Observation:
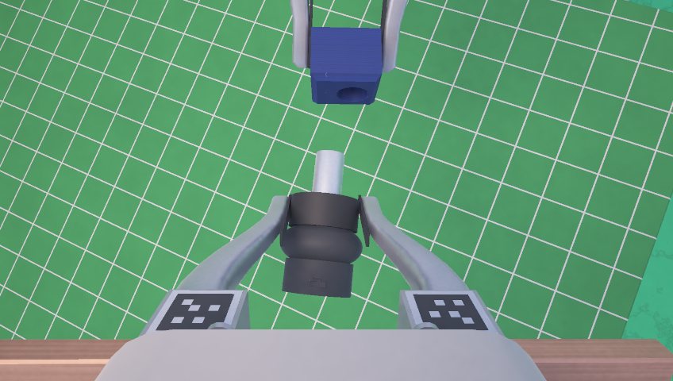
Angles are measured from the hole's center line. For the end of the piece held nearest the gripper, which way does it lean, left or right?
left
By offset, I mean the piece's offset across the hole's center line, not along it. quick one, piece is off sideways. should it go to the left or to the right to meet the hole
to the right
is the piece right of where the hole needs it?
no
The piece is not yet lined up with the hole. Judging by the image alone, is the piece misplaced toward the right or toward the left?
Toward the left
